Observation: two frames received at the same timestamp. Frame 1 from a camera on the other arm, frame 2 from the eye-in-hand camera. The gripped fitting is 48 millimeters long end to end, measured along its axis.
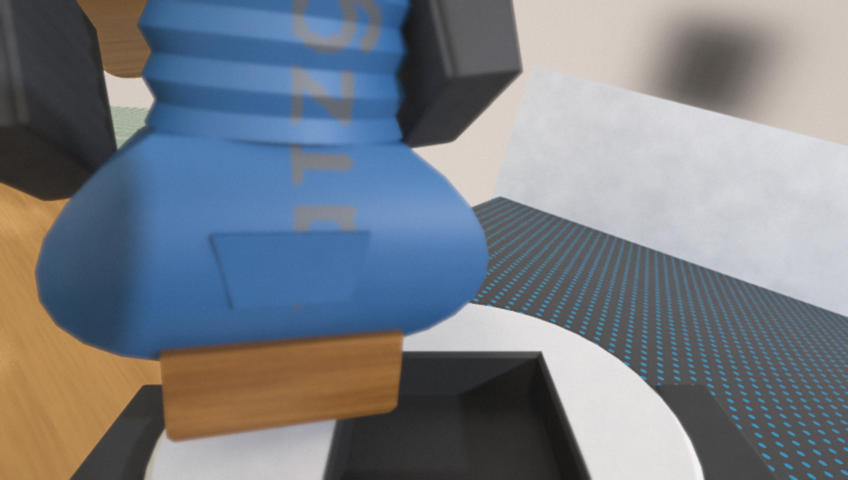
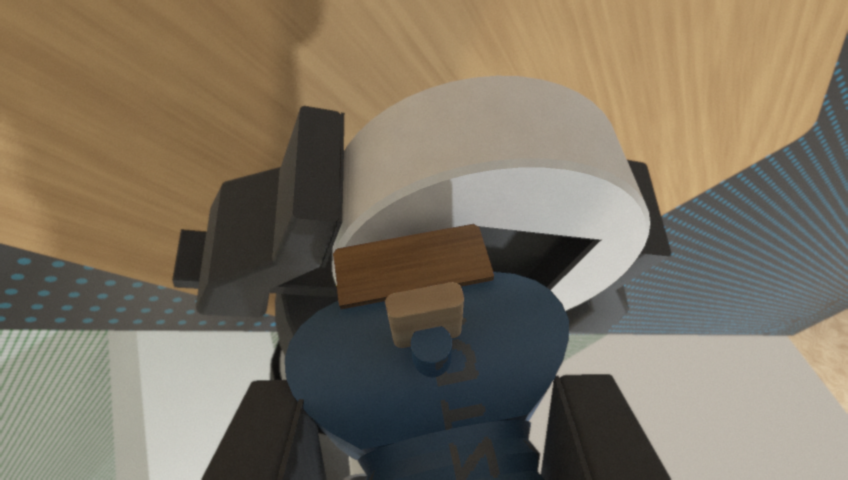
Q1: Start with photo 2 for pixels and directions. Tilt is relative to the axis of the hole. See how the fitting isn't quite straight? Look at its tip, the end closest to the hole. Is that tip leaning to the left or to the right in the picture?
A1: Left

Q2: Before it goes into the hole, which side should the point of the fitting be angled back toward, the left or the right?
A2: It should be angled back toward the right.

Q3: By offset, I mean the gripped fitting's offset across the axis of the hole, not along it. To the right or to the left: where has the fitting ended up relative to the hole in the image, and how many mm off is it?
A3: To the left, 17.1 mm

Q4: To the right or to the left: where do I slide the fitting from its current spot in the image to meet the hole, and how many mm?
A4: To the right, 17.1 mm

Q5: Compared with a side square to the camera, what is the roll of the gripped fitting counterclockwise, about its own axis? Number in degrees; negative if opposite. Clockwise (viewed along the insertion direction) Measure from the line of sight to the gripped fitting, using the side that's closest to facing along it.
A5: -3

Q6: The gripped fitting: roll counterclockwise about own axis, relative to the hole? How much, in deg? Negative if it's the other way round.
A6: 19

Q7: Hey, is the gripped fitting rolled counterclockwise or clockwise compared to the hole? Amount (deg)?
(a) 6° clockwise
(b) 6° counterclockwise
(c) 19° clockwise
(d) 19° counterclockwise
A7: d

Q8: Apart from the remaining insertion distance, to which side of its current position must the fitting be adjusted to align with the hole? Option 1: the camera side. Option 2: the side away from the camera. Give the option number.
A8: 2

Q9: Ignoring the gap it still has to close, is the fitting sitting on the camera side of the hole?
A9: Yes

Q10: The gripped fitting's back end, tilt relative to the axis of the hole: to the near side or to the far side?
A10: Far side

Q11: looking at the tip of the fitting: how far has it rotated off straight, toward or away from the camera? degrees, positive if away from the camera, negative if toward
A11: -2°
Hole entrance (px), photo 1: x=451, y=412
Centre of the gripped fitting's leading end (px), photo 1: x=280, y=367
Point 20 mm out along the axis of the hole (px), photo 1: x=455, y=253
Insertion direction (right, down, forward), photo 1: [0.00, 0.94, 0.34]
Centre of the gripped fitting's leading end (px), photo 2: x=409, y=269
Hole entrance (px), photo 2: x=505, y=271
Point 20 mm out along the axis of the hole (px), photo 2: x=526, y=371
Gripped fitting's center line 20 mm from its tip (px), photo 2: x=433, y=382
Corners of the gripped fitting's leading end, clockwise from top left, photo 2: x=336, y=248, x=473, y=223, x=467, y=286, x=356, y=307
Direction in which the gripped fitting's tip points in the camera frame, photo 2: [-0.19, -0.83, 0.53]
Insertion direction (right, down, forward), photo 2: [-0.10, -0.83, 0.56]
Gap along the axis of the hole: 3.6 mm
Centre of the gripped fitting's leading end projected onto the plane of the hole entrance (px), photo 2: x=407, y=251
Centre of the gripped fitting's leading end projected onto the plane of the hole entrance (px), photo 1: x=282, y=392

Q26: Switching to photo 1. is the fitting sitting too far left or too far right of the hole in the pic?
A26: too far left

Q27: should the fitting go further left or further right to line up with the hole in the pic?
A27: further right
